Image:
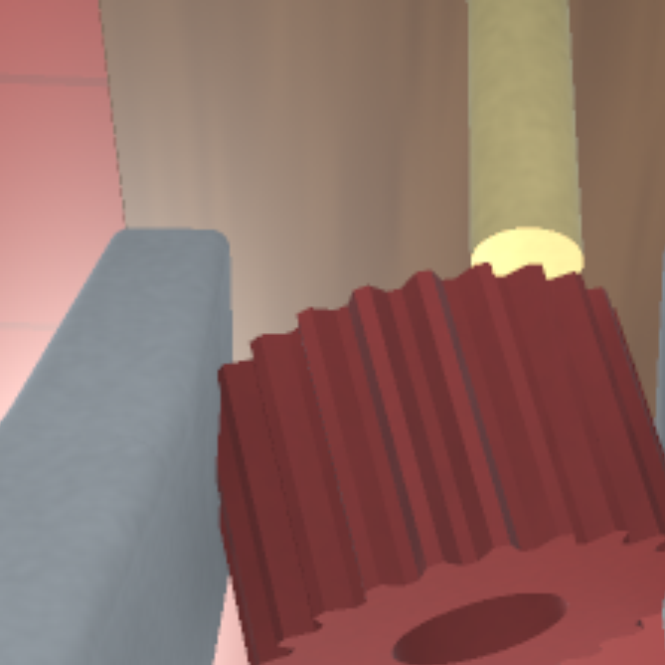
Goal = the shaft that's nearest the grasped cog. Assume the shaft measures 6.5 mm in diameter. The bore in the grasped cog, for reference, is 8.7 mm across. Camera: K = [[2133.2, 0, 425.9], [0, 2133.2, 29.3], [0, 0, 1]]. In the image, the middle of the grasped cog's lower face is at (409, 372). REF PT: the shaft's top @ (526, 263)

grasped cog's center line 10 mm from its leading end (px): (460, 557)
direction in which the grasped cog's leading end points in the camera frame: [-0.25, -0.81, 0.53]
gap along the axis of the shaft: 12.7 mm
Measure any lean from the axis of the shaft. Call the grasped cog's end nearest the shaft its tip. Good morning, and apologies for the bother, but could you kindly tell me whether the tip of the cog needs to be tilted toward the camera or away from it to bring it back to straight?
Away
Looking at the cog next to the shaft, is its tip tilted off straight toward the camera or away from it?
Its tip is tilted off toward the camera.
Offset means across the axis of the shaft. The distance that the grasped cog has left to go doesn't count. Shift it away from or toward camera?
Away
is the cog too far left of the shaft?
yes
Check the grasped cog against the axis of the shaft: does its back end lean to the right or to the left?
right
